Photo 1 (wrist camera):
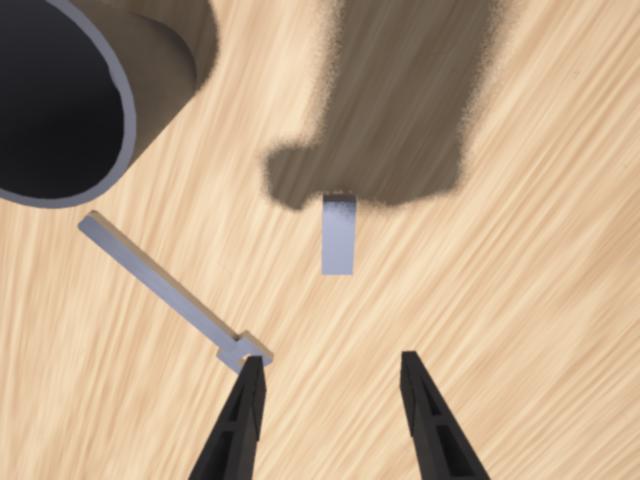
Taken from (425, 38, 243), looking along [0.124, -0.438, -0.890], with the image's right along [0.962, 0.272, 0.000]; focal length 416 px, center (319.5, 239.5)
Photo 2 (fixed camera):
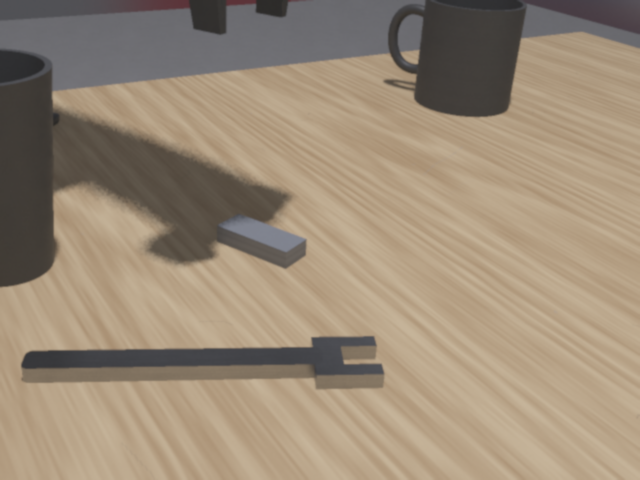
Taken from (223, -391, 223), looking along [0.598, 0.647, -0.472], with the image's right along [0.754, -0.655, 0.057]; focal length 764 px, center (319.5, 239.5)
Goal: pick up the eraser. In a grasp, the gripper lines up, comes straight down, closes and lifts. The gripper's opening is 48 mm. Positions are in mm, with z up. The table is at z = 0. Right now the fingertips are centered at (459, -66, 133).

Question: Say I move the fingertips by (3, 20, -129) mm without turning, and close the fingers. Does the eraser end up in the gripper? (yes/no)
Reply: yes

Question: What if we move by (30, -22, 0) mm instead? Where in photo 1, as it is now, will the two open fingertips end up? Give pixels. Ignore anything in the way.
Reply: (328, 429) and (453, 426)

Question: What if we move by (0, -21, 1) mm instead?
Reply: (252, 415) and (380, 411)

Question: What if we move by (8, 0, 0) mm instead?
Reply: (287, 378) and (421, 374)
